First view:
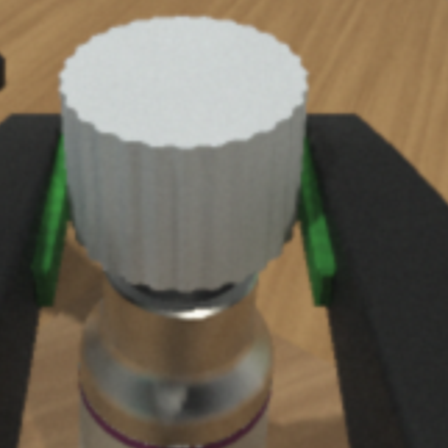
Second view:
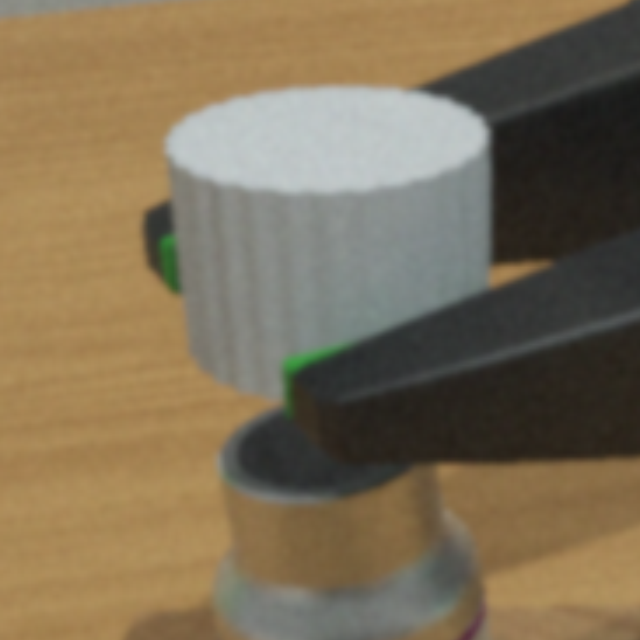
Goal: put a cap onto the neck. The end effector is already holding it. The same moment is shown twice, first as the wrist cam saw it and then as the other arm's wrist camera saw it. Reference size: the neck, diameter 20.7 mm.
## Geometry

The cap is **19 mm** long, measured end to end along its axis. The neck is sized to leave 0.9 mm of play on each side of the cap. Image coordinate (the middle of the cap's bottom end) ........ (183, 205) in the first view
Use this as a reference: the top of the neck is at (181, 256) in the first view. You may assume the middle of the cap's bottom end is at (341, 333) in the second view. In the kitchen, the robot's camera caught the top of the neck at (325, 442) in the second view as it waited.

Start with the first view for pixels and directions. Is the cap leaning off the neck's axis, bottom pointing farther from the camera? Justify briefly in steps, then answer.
Bottom at (183, 205)
10 mm back along its center line: (183, 139)
If it were straight, that would be at (187, 136)
The difference has a component of 3.0 px closer to the camera
At about 4.6 px/mm, that's 3.0 / 4.6 = 0.7 mm
Its upper end leans asin(0.7 / 10) = 4° that way, so its bottom points farther from the camera
So: Yes

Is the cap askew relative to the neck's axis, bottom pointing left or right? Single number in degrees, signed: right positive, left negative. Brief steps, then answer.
Bottom at (183, 205)
10 mm back along its center line: (183, 139)
If it were straight, that would be at (187, 136)
The difference has a component of 3.3 px left
At about 8.47 px/mm, that's 3.3 / 8.47 = 0.4 mm
Its upper end leans asin(0.4 / 10) = 2° that way, so its bottom points right
So: 2

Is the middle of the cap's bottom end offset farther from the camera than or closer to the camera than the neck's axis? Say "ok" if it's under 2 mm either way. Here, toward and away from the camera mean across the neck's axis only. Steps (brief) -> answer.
The first view: bottom at (183, 205), neck at (181, 256)
The second view: bottom at (341, 333), neck at (325, 442)
Let g be the gap along the axis, d the offset away from the first view's camera, and s the offset to the right in the first view
s ≈ 0.0 mm
In the first view it looks 6.0 mm out along the axis: 0.76 g + 0.65 d = 6.0
In the second view it looks 3.0 mm across the axis (right is positive): -0.95 d - 0.31 s = 3.0
Solving: g = 10.6 mm, d = -3.2 mm
So: Closer
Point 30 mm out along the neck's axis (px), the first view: (191, 54)
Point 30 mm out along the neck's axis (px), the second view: (276, 141)
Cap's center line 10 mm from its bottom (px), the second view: (335, 233)
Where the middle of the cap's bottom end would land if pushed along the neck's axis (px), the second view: (356, 432)
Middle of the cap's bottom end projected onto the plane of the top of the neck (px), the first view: (180, 273)
